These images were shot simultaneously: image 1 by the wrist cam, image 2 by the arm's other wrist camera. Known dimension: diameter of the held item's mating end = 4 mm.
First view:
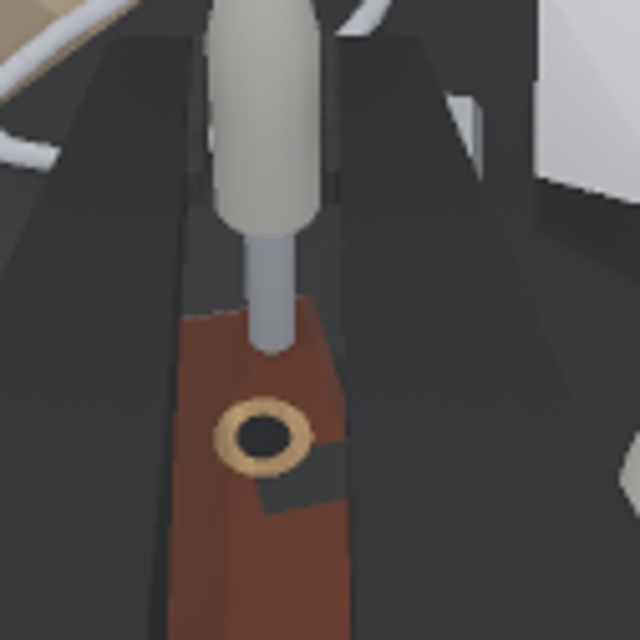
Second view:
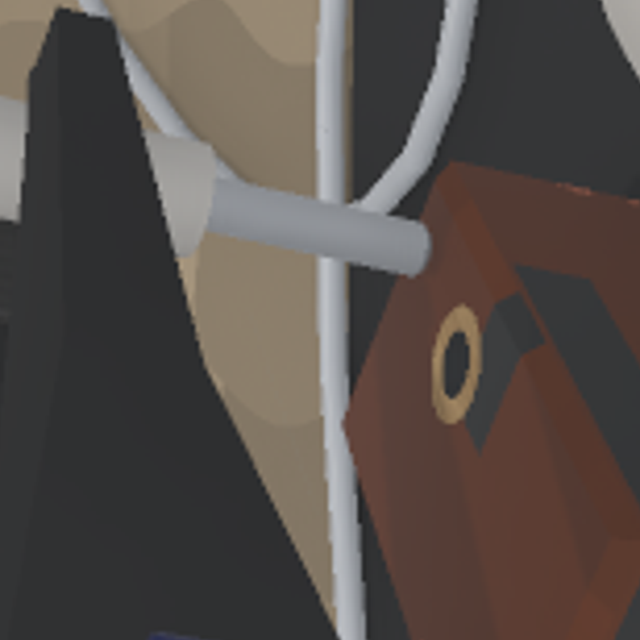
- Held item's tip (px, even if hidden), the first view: [272, 339]
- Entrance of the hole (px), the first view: [263, 437]
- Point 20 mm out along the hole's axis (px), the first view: [254, 285]
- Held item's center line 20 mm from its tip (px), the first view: [267, 181]
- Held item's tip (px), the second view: [424, 250]
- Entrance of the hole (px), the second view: [455, 364]
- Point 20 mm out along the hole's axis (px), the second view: [186, 310]
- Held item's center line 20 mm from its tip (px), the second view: [170, 194]
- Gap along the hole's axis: 0.9 mm
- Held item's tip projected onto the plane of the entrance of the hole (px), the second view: [434, 253]
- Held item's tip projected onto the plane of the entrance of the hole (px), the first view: [272, 345]

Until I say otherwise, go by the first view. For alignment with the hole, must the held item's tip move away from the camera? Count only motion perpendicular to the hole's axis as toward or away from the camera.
No

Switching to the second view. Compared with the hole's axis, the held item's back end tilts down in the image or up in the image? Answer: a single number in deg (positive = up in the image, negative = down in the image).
1

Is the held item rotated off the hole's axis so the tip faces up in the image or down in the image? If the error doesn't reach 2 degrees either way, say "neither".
neither
